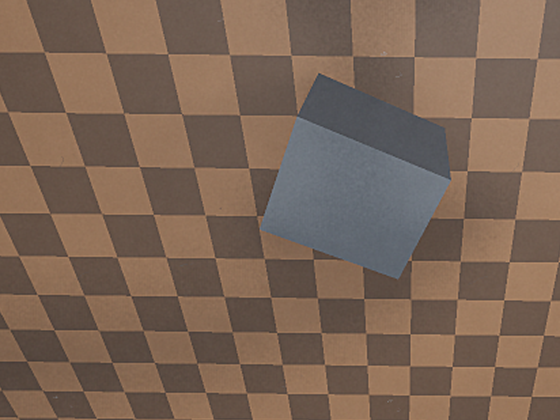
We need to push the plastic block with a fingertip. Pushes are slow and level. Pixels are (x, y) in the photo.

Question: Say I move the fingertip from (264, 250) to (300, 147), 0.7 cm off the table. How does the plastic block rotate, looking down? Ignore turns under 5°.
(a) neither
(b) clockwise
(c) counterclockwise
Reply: b
